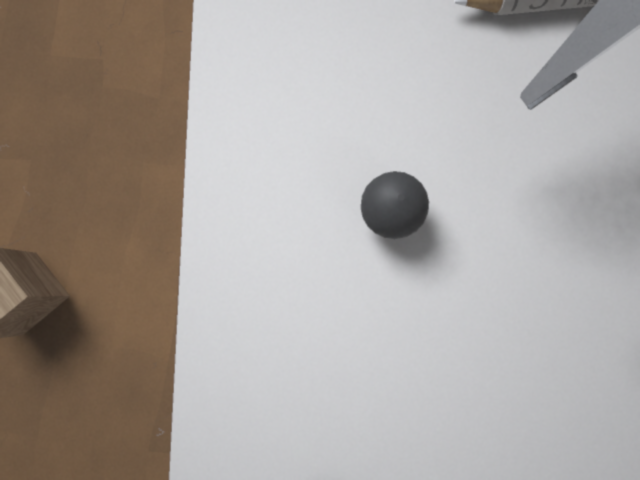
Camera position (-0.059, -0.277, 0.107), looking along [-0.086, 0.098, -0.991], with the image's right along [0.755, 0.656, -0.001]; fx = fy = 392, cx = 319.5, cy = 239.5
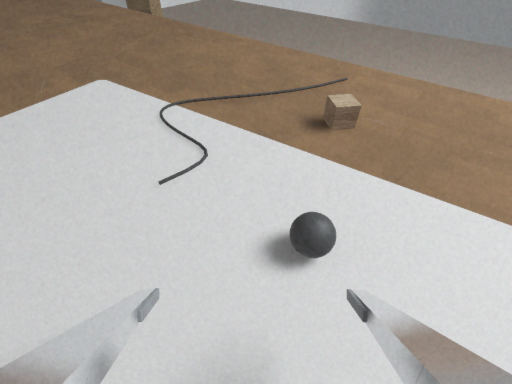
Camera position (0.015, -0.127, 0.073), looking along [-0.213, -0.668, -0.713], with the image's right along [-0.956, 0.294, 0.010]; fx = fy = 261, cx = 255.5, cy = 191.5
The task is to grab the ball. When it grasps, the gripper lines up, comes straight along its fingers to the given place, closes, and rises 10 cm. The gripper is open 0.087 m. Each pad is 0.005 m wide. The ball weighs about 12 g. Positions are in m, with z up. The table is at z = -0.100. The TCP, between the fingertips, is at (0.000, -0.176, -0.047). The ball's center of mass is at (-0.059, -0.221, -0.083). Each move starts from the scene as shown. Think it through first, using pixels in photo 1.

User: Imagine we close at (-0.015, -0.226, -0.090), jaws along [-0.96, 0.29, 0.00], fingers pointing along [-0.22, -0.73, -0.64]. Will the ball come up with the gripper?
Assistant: Open fingertips: (404, 199) and (503, 346)
Their height above the table: 0.010 m
Way in: a finger hits the ball at (420, 184).
Answer: No

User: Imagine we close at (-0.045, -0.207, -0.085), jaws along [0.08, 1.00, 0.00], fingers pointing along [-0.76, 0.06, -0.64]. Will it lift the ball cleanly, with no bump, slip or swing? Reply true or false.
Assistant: Open fingertips: (372, 264) and (491, 144)
Their height above the table: 0.015 m
Way in: clear.
The fingers overlap it by 0.006 m from their tips.
They only catch its edge, so the first finger pushes it aside.
Answer: false
